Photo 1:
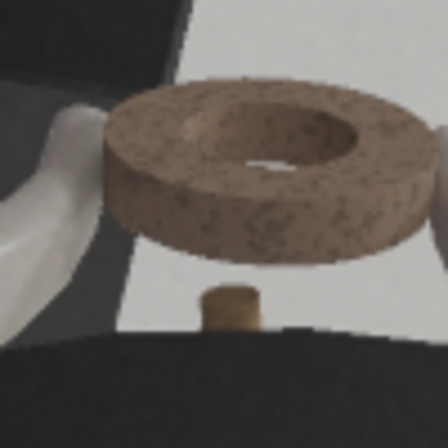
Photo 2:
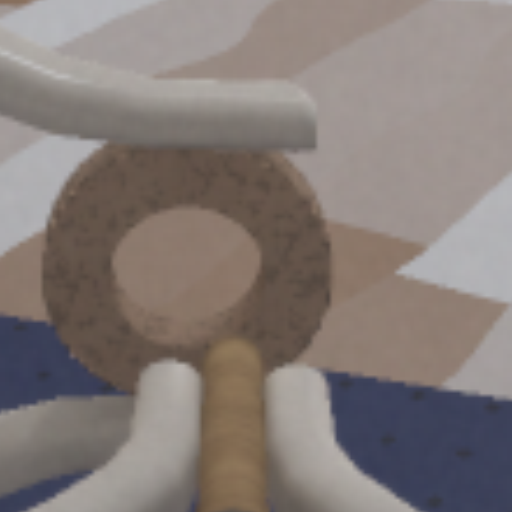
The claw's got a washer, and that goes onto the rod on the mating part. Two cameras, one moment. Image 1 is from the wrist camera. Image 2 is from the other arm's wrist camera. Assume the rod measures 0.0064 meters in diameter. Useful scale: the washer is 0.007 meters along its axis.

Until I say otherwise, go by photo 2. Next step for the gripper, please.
Swing the washer's back end 3° right and 8° farther from the camera, pivoting on its leading end. Shift the washer 5 mm right and 5 mm farther from the camera. Then push it straight on.
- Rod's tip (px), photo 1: (229, 296)
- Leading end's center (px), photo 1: (267, 196)
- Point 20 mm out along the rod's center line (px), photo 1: (211, 118)
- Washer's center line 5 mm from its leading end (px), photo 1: (269, 150)
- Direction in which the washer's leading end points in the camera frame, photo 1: [-0.04, 0.97, 0.24]
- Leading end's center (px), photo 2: (187, 278)
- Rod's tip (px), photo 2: (232, 364)
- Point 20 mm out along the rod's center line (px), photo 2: (232, 304)
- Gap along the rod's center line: 13 mm
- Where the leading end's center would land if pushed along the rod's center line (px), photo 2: (184, 316)
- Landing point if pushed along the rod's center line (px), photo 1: (277, 313)
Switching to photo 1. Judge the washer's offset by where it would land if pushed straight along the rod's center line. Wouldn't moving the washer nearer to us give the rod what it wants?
No
